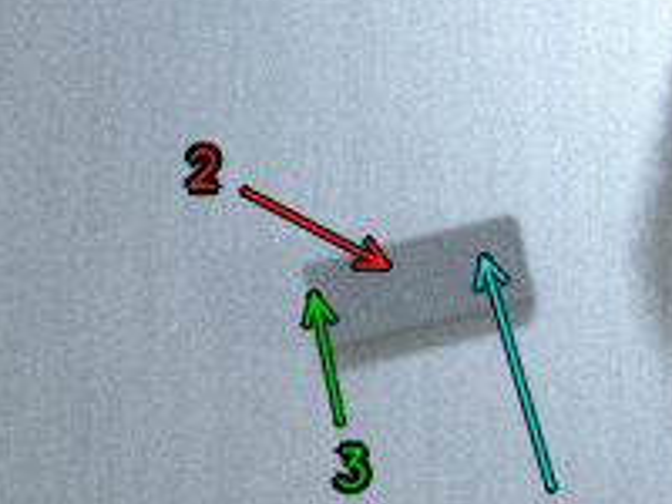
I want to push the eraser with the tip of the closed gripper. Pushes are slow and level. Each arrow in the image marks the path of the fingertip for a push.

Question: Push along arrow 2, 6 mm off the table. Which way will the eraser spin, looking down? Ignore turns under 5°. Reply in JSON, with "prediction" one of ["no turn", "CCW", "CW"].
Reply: {"prediction": "CCW"}
